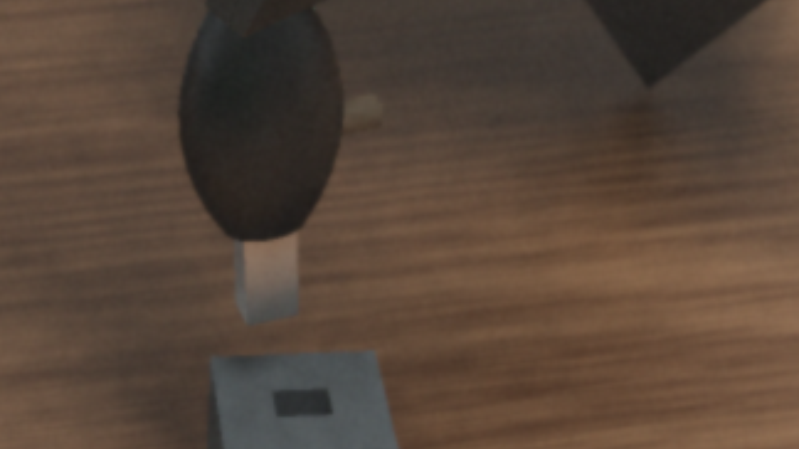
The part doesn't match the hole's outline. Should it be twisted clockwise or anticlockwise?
clockwise
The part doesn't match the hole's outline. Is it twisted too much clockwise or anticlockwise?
anticlockwise
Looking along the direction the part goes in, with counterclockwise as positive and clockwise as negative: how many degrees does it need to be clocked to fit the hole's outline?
-12°
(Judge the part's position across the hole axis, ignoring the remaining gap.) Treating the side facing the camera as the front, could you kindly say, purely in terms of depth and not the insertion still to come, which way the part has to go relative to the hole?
Toward the front
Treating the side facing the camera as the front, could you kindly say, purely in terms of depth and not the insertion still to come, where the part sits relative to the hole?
Behind it
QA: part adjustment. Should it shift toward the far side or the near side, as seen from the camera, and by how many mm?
Near side, 2.5 mm
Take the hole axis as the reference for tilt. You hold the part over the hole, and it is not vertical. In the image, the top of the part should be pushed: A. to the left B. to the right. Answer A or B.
B
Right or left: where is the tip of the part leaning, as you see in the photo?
right
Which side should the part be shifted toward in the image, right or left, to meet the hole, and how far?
Right, 2.7 mm
